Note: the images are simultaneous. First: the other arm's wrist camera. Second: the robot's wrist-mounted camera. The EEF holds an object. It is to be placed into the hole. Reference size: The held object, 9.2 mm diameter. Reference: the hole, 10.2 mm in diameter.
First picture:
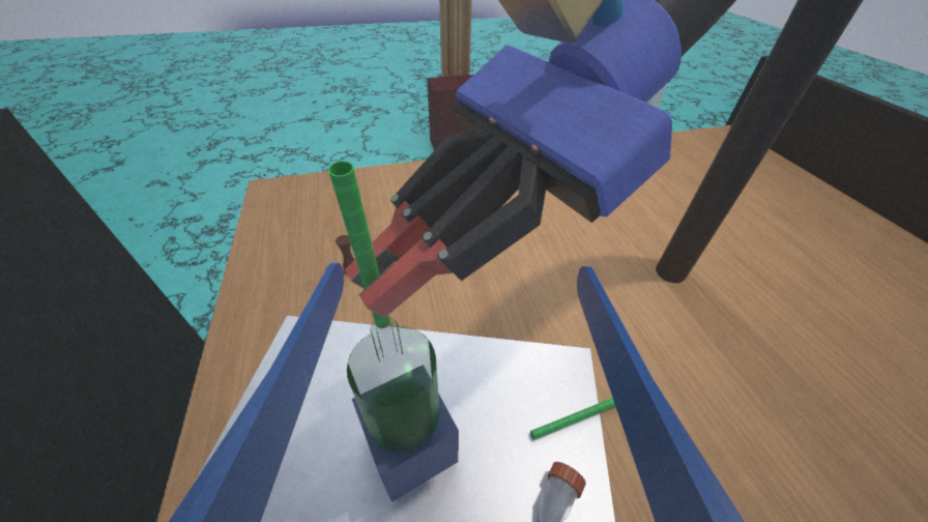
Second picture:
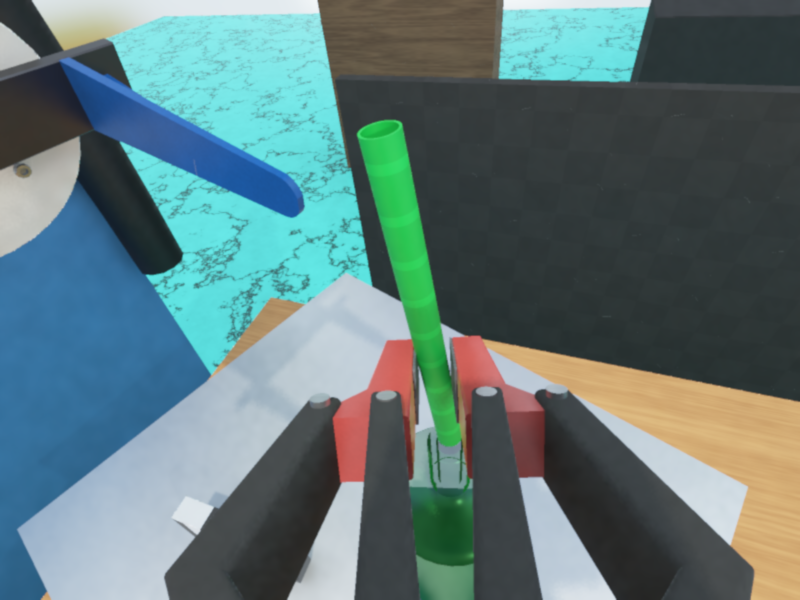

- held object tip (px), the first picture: (382,321)
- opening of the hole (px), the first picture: (383,326)
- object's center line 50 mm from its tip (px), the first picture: (369,273)
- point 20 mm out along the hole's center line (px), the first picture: (379,306)
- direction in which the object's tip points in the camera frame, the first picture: [-0.03, 0.62, 0.78]
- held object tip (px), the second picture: (449,435)
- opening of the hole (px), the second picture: (449,441)
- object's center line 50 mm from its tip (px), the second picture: (429,345)
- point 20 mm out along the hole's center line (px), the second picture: (449,414)
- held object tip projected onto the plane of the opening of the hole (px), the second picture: (449,442)
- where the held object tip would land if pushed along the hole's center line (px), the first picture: (383,326)
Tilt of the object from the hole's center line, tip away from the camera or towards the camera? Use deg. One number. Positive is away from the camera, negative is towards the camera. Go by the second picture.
-3
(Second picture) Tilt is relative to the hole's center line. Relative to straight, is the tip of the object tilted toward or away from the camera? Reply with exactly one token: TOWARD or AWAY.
TOWARD
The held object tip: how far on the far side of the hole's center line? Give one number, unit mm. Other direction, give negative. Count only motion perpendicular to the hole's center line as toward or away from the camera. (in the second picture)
0
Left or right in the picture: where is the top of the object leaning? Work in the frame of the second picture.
Left
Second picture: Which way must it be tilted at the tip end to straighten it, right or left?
left
